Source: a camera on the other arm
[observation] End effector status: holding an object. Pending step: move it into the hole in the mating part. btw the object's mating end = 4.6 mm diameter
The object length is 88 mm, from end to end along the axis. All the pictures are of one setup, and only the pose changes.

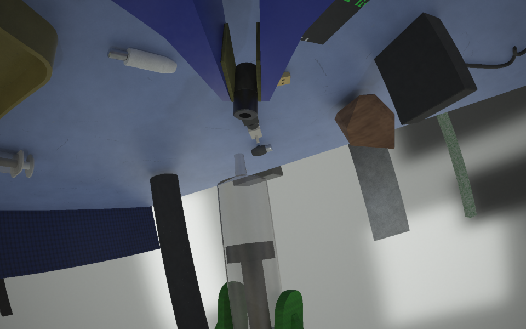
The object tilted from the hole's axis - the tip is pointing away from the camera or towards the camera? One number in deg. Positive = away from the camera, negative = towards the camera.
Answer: 7
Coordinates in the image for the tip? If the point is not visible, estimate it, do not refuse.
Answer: (238, 155)
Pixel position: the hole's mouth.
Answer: (245, 115)

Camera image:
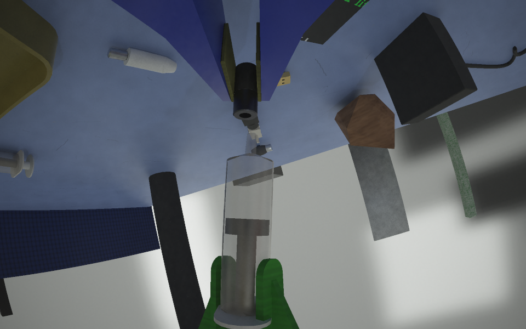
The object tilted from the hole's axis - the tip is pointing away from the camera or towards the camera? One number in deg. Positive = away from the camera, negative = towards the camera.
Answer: -2
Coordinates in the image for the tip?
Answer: (251, 133)
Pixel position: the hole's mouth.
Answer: (245, 115)

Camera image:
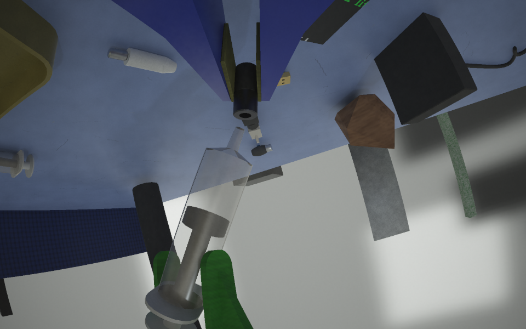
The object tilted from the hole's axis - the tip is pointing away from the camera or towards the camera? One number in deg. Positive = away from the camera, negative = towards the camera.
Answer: -9
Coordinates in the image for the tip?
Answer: (240, 128)
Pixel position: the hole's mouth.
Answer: (245, 115)
